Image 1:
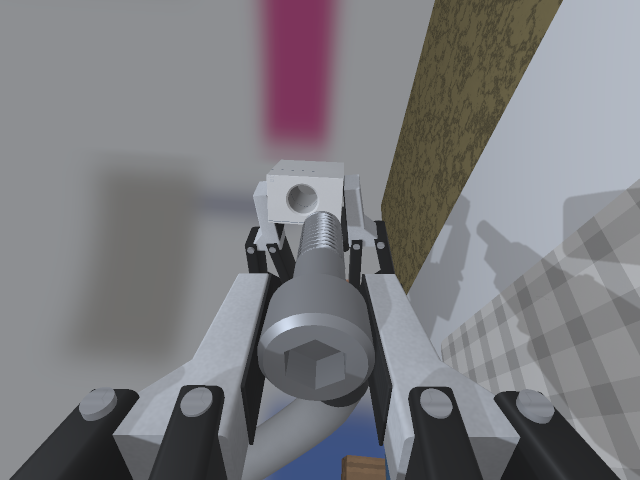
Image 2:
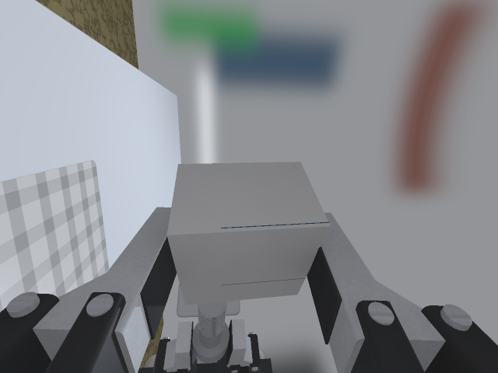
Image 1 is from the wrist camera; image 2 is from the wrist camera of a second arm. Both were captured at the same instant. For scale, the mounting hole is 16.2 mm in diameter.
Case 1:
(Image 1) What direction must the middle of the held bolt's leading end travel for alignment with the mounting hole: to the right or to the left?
left
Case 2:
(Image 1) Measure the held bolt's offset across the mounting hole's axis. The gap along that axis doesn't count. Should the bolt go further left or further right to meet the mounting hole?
left
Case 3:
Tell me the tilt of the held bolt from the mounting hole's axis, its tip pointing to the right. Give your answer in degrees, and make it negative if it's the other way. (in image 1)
-3
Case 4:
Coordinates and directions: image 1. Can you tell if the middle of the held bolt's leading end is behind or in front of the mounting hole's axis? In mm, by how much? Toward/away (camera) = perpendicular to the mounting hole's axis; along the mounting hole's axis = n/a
in front, 6 mm
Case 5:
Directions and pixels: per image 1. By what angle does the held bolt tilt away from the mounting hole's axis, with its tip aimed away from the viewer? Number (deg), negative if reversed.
-1
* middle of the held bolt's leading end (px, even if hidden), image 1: (321, 228)
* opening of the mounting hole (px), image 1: (302, 200)
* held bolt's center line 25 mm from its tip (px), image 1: (320, 260)
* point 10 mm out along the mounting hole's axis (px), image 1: (300, 206)
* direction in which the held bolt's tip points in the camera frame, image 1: [0.04, -0.43, 0.90]
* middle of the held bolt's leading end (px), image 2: (212, 301)
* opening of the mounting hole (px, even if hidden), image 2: (241, 263)
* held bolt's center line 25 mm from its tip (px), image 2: (211, 319)
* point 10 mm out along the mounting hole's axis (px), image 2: (240, 275)
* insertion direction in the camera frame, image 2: [0.06, -0.74, -0.66]
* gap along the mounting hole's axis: 45 mm
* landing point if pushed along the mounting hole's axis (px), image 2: (208, 257)
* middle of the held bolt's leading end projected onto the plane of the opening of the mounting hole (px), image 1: (327, 195)
